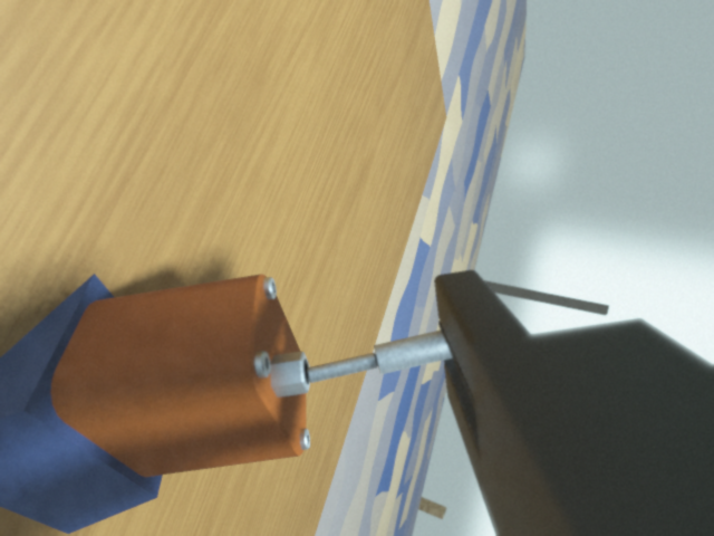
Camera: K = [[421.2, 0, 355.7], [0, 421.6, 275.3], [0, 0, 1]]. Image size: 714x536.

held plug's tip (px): (307, 375)
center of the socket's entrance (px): (306, 371)
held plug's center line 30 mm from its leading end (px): (423, 349)
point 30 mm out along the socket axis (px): (423, 354)
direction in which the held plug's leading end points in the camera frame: [-0.98, 0.22, -0.03]
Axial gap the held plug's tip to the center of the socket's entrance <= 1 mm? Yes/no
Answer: yes
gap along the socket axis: 0.3 mm
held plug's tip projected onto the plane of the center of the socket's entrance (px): (306, 375)
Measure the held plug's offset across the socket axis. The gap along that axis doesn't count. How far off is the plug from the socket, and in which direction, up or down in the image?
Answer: 1.1 mm down
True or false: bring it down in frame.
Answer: False
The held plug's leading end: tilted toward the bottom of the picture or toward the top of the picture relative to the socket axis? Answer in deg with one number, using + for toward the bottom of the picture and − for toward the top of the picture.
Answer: 4.5
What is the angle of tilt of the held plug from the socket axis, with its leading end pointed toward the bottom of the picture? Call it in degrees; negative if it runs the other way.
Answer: 4.5
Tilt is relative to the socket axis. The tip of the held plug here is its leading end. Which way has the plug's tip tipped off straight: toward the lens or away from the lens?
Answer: Toward the lens, by 3.8°.
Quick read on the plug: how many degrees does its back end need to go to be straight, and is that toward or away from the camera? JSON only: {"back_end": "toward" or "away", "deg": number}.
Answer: {"back_end": "toward", "deg": 3.8}
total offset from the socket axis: 1.1 mm
